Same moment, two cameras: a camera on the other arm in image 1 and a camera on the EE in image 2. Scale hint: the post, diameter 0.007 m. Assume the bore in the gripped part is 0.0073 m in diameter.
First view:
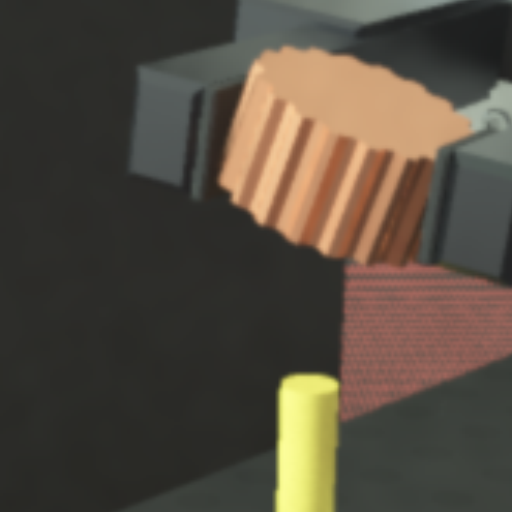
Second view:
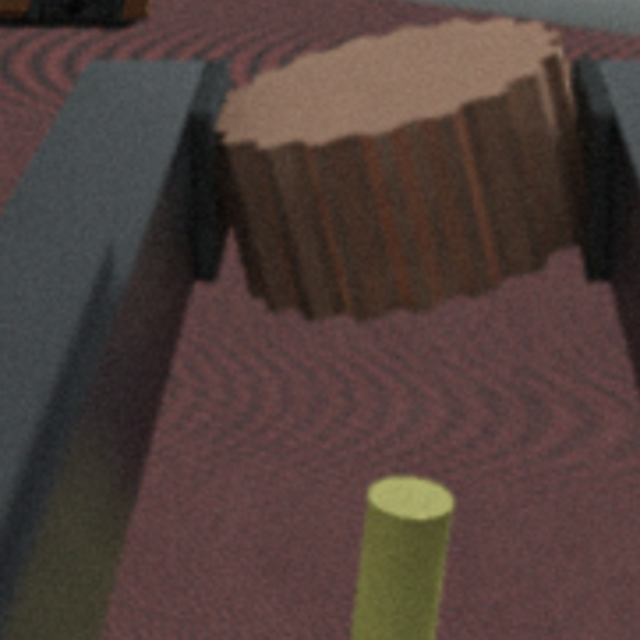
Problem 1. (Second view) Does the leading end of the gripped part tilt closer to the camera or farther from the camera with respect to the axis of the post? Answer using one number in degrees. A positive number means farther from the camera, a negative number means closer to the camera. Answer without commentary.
1.4
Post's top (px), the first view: [310, 384]
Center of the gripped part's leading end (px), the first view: [329, 206]
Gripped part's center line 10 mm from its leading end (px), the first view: [359, 130]
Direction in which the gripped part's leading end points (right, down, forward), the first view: [-0.33, 0.79, 0.51]
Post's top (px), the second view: [410, 497]
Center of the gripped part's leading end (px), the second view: [421, 242]
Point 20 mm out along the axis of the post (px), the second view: [440, 271]
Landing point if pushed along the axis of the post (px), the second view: [390, 496]
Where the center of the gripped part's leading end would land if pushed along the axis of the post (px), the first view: [322, 386]
